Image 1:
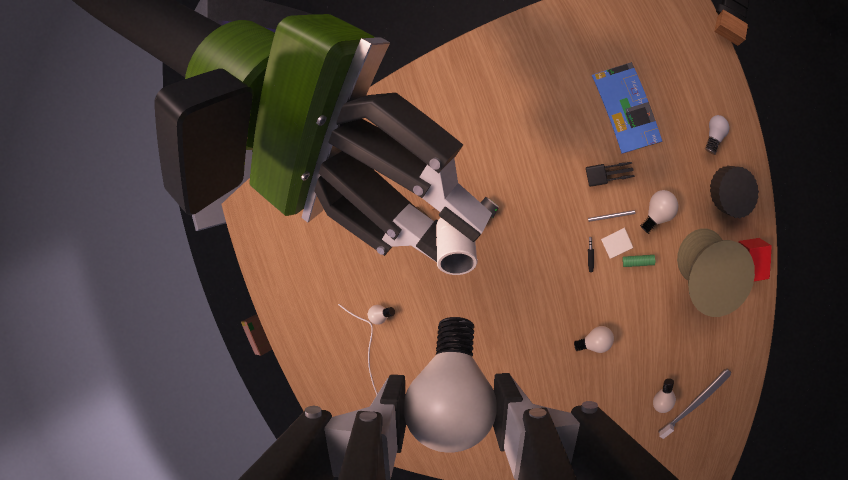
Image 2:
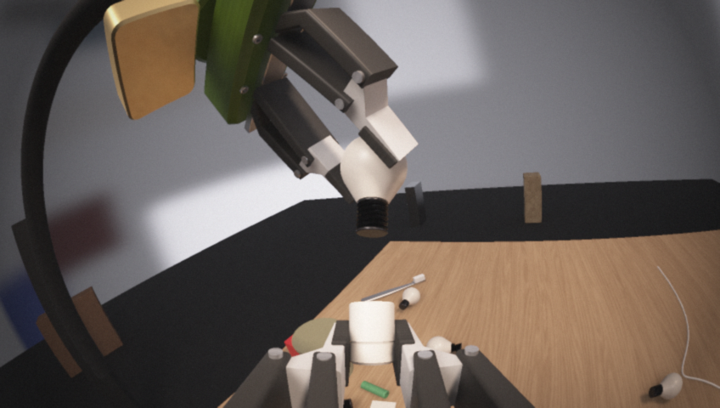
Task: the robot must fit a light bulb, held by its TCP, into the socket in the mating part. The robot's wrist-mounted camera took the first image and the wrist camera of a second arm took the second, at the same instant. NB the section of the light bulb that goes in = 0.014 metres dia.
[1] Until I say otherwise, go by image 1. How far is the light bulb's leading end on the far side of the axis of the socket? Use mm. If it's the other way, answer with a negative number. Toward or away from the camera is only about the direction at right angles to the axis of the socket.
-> -0.7
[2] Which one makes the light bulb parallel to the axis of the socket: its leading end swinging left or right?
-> left
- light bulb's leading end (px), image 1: (456, 324)
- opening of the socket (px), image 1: (457, 263)
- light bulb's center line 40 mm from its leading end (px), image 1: (448, 429)
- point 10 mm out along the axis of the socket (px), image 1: (458, 283)
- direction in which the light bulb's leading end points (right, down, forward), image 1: [0.10, -0.76, 0.64]
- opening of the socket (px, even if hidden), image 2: (371, 303)
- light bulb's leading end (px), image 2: (371, 233)
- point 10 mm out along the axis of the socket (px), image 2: (371, 279)
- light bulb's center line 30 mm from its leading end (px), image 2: (373, 171)
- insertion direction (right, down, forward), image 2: [0.00, 0.90, -0.43]
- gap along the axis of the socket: 29.2 mm
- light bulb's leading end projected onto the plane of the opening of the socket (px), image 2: (372, 303)
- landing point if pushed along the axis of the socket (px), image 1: (453, 263)
